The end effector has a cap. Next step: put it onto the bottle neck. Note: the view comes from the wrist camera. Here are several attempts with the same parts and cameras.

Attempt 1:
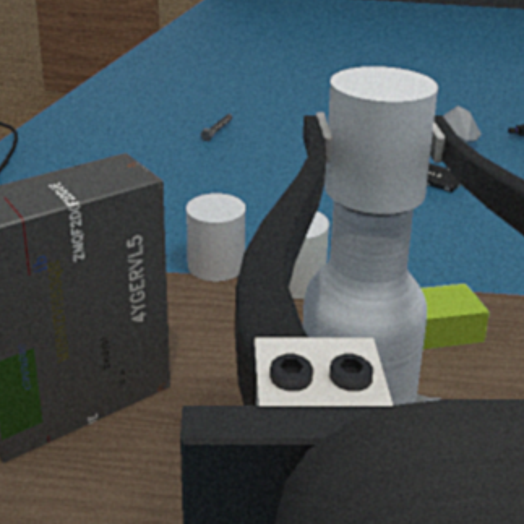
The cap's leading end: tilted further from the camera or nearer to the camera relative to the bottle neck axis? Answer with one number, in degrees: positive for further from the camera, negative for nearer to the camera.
0

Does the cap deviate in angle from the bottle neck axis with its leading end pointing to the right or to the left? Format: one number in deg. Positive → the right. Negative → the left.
0

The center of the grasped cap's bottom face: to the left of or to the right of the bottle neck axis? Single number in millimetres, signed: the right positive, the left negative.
0
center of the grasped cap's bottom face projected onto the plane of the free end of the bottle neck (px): (373, 198)
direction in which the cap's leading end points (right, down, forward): [0.00, 0.93, 0.37]
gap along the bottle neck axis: 3 mm

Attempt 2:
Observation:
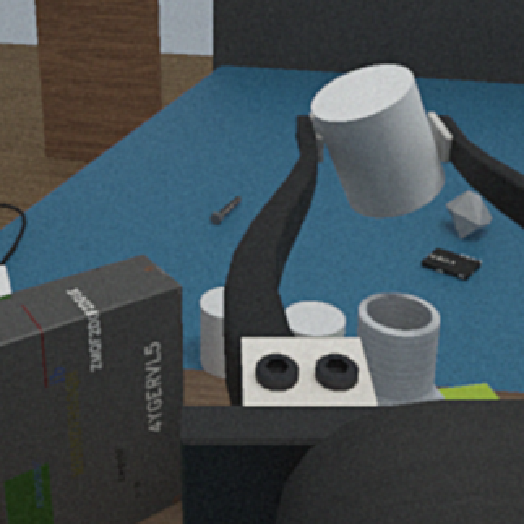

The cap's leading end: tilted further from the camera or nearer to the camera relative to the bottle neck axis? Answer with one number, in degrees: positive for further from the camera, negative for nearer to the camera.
+15

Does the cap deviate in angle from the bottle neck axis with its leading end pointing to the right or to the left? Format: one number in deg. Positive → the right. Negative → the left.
+19

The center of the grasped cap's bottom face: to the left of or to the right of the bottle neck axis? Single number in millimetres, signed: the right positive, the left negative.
-3
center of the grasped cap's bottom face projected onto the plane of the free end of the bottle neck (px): (388, 289)
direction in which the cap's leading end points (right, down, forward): [0.38, 0.83, 0.41]
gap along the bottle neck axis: 31 mm

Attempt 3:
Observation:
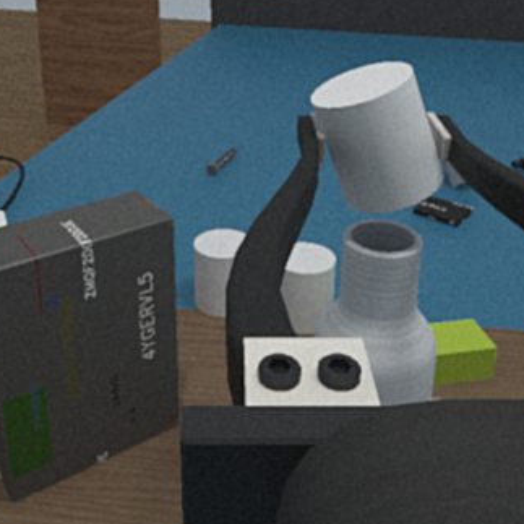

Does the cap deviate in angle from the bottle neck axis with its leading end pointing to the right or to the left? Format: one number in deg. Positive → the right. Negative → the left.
+20

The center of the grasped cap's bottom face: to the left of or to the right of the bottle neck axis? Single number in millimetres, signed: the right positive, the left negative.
+2
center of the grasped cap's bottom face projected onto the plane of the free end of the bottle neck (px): (389, 236)
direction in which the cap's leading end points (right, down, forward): [0.35, 0.89, 0.31]
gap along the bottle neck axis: 15 mm

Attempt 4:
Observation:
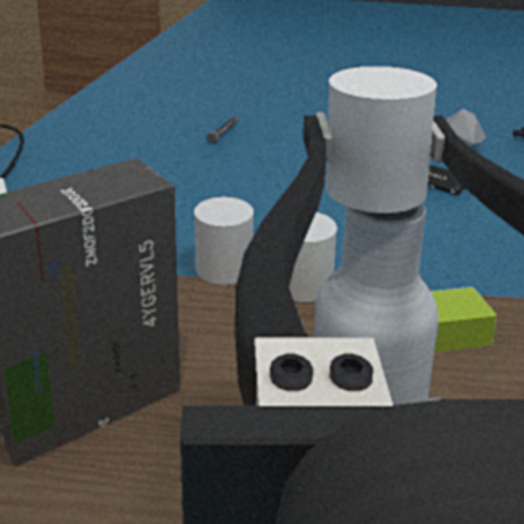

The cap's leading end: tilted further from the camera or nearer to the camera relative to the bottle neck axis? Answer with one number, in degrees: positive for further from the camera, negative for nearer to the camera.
-1

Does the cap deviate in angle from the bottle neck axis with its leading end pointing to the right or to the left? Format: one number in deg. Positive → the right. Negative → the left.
+1

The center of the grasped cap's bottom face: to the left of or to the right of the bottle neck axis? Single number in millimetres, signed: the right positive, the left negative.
-3
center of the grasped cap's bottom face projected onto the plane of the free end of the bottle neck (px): (374, 206)
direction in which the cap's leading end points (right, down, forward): [0.02, 0.94, 0.35]
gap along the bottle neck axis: 5 mm

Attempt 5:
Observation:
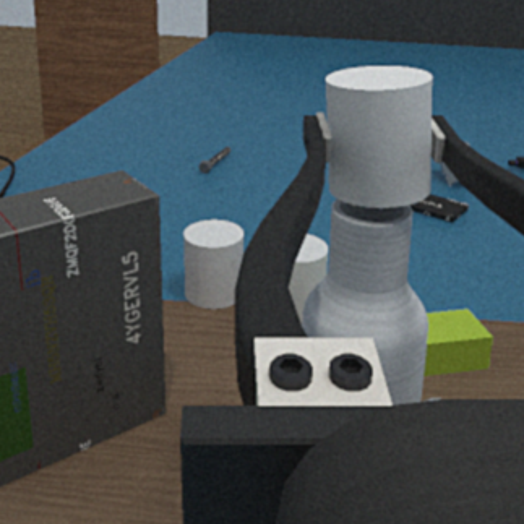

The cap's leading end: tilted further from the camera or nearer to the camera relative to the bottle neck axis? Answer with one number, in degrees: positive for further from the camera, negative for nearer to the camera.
-1

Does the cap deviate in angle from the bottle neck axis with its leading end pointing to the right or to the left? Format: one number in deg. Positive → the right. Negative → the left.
+4

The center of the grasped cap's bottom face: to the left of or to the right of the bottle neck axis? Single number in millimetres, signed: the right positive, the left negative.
+2
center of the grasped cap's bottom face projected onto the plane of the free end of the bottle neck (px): (378, 205)
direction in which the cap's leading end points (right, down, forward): [0.07, 0.96, 0.27]
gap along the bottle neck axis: 5 mm

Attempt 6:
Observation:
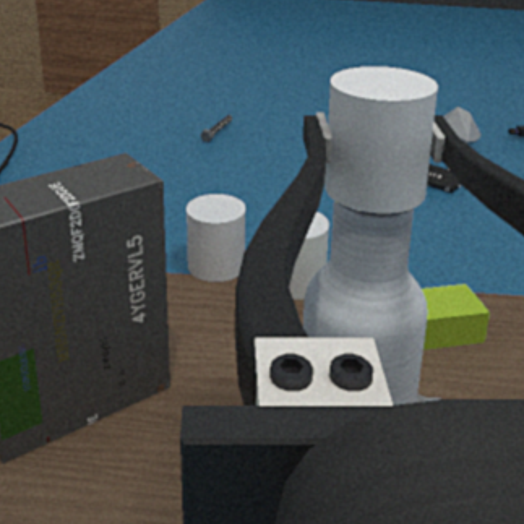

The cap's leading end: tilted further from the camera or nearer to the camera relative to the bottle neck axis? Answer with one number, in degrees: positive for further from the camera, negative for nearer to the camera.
0

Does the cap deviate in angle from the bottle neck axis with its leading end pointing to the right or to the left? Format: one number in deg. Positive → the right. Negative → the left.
0

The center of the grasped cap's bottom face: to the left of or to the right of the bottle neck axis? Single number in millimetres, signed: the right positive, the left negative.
0
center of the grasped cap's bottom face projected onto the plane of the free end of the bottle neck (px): (373, 198)
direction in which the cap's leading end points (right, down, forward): [0.00, 0.93, 0.37]
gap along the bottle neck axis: 2 mm

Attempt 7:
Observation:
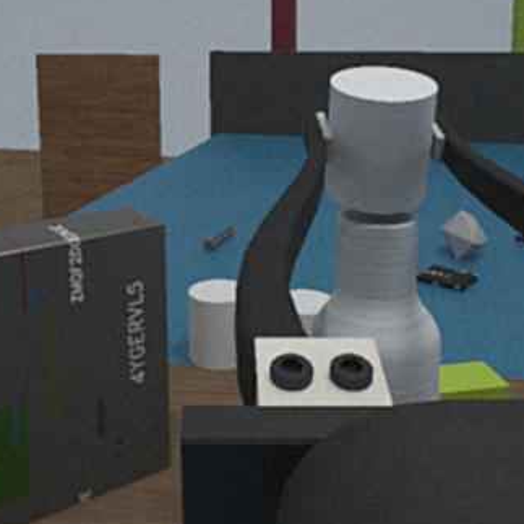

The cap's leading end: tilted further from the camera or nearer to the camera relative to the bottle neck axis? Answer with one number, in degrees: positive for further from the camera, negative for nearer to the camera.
+13

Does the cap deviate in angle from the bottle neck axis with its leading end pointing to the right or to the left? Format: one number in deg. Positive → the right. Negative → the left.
-3

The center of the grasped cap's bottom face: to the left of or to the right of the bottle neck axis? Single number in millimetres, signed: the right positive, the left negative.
-1
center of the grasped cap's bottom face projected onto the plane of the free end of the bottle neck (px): (373, 213)
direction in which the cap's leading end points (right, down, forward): [0.00, 0.93, 0.37]
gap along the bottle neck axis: 6 mm

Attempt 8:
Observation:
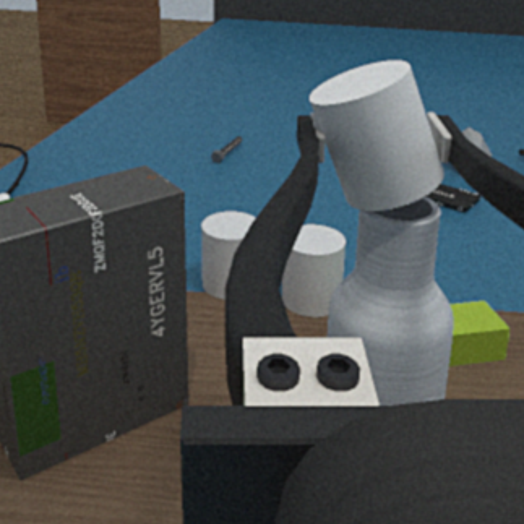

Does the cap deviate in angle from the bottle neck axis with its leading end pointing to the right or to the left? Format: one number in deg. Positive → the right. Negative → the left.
+21

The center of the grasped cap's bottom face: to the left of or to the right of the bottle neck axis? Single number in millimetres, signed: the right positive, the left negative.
-2
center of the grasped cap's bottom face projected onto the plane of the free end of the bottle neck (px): (392, 206)
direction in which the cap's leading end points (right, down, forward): [0.36, 0.89, 0.26]
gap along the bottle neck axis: 6 mm
